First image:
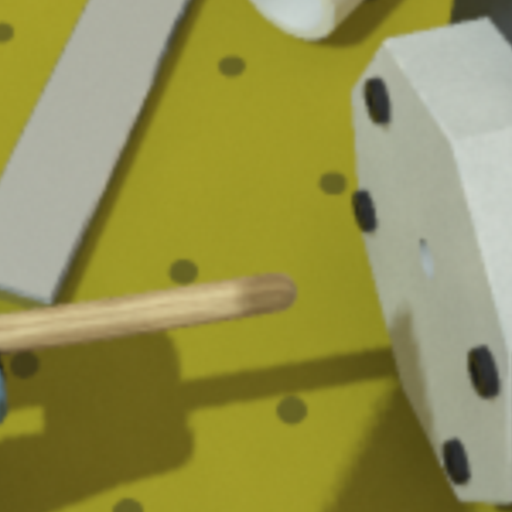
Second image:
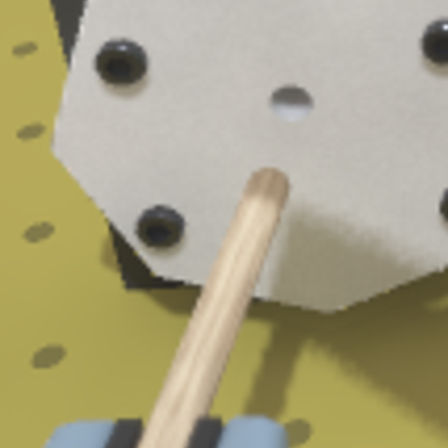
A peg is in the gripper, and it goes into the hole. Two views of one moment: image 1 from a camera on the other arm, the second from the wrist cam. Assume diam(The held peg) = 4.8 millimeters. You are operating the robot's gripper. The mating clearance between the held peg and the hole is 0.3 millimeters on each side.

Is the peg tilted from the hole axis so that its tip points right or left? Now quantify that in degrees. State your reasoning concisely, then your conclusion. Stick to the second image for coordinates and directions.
Tip at (273, 175)
30 mm back along its center line: (194, 379)
If it were straight, that would be at (220, 377)
The difference has a component of 25.5 px left
At about 10.93 px/mm, that's 25.5 / 10.93 = 2.3 mm
Its rear end leans asin(2.3 / 30) = 4° that way, so its tip points right
Answer: 4 degrees right
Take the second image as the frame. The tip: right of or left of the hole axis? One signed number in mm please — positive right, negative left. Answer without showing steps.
0.1
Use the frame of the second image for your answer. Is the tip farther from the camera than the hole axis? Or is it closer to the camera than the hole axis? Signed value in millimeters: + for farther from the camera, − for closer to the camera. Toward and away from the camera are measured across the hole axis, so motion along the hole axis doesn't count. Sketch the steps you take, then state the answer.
The second image: tip at (273, 175), hole at (291, 103)
The first image: tip at (296, 289), hole at (426, 259)
Let g be the gap along the axis, d the offset away from the second image's camera, and s the offset to the right in the second image
s ≈ 0.1 mm
In the second image it looks 8.3 mm out along the axis: 0.6 g + 0.8 d = 8.3
In the first image it looks 15.9 mm out along the axis: 0.97 g + 0.24 d - 0.04 s = 15.9
Solving: g = 17.0 mm, d = -2.4 mm
Answer: -2.4
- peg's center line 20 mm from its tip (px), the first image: (130, 315)
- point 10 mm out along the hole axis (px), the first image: (349, 278)
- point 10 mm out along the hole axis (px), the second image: (278, 152)
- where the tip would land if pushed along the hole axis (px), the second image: (295, 88)
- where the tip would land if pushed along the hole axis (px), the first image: (430, 256)
